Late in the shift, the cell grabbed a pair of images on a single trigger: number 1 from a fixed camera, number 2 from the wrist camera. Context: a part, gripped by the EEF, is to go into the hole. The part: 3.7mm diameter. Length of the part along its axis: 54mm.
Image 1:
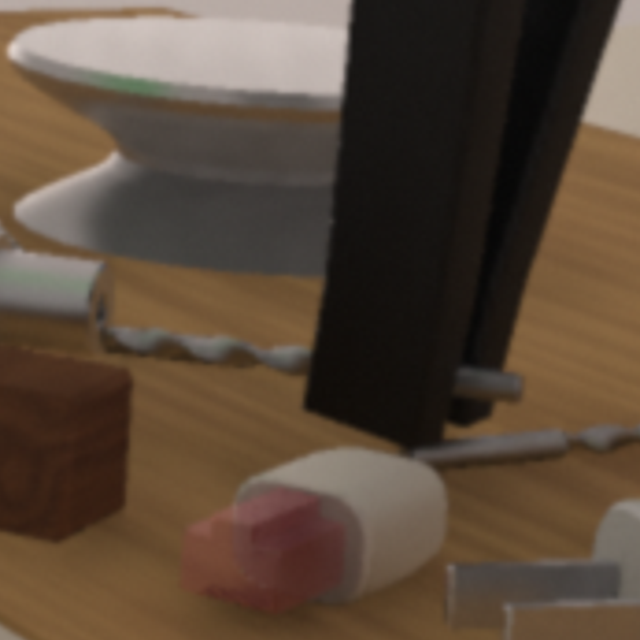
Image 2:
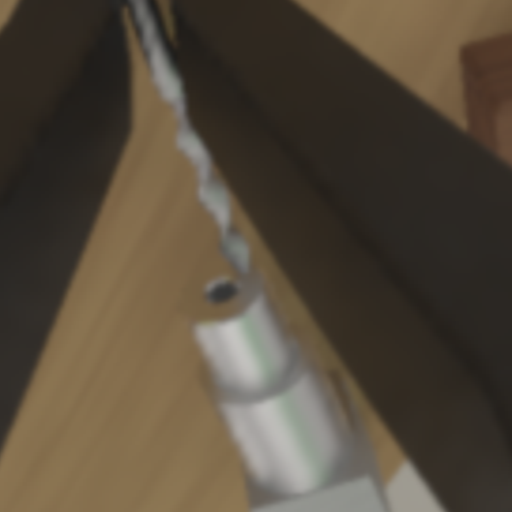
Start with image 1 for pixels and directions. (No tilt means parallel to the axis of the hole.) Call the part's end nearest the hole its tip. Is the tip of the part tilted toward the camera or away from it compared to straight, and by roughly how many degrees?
Away from the camera, 3°
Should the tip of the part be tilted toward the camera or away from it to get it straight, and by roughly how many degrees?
Toward the camera, 3°
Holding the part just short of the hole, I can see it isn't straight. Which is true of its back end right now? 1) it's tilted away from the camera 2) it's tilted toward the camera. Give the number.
2
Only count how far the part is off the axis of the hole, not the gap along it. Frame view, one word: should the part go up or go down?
up
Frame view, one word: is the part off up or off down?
down
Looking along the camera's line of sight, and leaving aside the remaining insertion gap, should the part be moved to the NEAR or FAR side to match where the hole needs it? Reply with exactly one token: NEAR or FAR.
FAR
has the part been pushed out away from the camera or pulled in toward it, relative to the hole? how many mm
pulled in toward the camera, 2.4 mm
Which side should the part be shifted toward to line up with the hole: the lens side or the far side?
the far side
